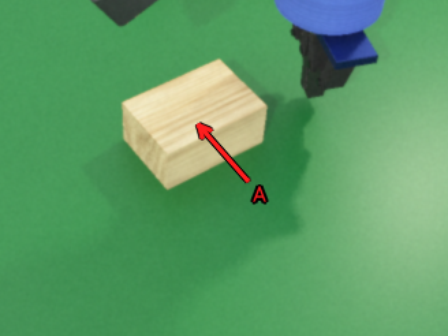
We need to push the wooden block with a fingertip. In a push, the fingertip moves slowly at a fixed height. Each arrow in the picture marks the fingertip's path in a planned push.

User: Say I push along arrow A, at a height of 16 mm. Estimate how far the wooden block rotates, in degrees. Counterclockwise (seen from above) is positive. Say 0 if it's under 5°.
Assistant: 0
